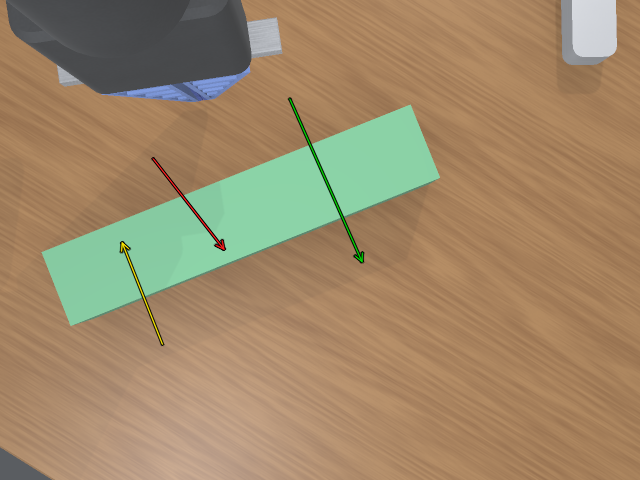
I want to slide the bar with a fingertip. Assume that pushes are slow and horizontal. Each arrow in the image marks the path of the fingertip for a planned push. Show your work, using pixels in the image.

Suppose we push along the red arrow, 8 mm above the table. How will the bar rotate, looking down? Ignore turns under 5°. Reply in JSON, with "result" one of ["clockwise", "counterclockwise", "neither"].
Center of mass: [244, 216]
Path: [153, 158] to [223, 249]
Looking along the push, its line passes 19 mm right of the center of mass.
Pushing on the right turns it counterclockwise.
Answer: {"result": "counterclockwise"}
